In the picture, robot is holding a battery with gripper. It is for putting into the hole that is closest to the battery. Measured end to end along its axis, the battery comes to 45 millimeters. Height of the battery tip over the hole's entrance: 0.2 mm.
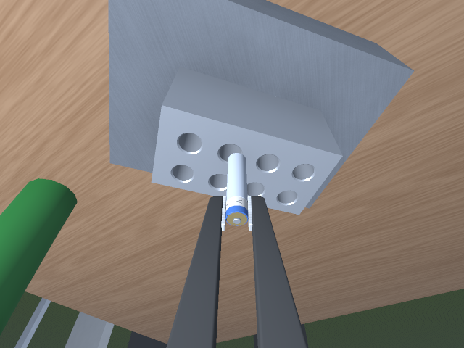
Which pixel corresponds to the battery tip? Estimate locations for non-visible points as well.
[237, 159]
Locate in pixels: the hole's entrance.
[230, 154]
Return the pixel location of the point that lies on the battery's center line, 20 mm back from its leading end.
[237, 183]
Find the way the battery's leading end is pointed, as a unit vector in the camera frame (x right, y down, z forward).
[0.00, -0.67, 0.74]
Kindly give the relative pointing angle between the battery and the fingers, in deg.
0.0
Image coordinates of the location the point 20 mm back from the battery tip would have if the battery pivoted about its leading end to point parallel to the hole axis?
[236, 183]
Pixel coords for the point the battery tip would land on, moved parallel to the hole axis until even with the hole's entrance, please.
[237, 159]
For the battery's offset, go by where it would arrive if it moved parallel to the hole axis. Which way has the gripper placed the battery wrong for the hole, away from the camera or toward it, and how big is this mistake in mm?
Away from the camera, 3.9 mm.
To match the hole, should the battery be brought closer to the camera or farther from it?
Closer
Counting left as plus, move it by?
4.0 mm
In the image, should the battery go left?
Yes
